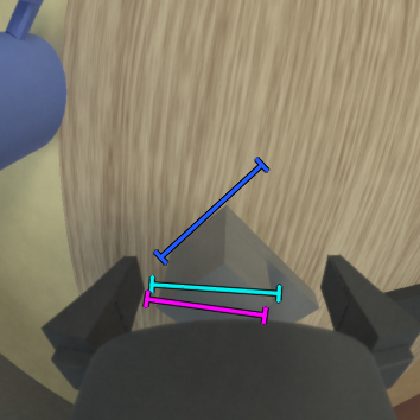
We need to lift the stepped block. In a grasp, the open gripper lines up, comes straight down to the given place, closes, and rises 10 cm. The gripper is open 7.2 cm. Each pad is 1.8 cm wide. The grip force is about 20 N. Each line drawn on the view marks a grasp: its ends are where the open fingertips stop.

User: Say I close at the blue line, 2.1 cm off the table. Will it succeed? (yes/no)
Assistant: no
